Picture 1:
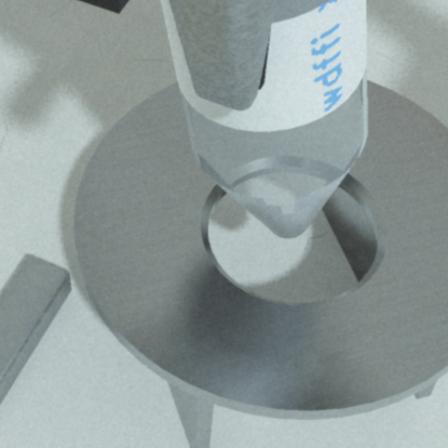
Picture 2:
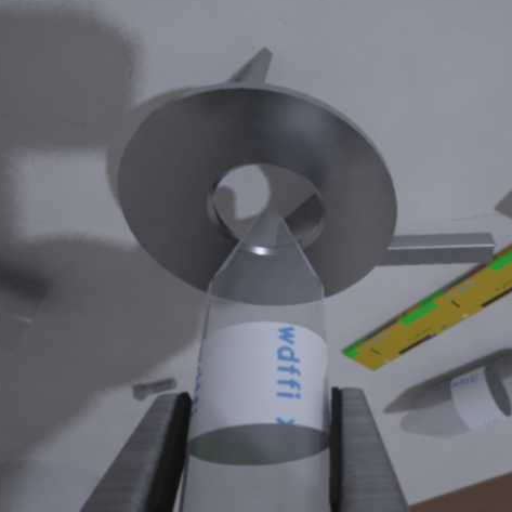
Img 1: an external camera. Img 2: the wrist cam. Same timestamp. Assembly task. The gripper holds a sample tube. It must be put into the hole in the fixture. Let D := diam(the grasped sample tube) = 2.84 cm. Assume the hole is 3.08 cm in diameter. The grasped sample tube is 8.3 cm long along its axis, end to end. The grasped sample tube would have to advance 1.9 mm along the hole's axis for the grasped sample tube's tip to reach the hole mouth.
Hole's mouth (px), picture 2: (267,212)
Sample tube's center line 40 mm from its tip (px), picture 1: (270,66)
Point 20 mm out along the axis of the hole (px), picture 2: (258,262)
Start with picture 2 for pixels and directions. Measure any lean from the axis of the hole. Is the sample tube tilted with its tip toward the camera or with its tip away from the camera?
It's tilted 7° with its tip toward the camera.
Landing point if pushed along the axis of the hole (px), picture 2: (270,214)
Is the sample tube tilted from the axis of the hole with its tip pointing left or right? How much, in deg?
Left, 6°
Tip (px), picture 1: (288,222)
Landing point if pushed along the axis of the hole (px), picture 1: (287,228)
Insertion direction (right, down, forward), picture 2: [-0.03, -0.69, 0.73]
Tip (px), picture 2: (270,219)
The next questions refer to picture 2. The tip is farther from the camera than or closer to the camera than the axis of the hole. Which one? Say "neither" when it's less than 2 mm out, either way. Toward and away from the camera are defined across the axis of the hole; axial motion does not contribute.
neither
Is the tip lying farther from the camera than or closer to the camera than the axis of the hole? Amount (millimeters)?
Farther, 0.5 mm
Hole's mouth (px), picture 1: (293,226)
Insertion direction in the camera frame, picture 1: [0.04, 0.62, 0.79]
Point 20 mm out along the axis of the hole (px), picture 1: (305,156)
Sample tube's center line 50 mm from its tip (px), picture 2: (263,388)
